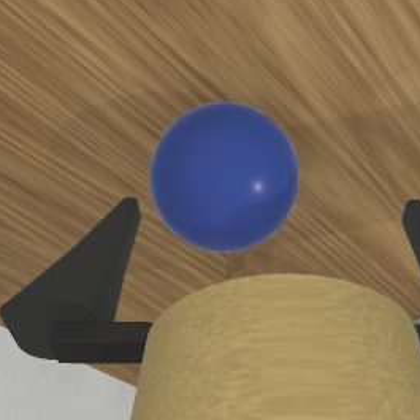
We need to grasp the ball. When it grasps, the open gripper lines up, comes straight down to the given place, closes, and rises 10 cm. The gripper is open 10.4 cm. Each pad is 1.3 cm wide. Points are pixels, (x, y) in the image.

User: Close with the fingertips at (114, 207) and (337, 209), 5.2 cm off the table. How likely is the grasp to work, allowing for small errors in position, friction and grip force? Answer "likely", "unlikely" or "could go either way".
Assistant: could go either way
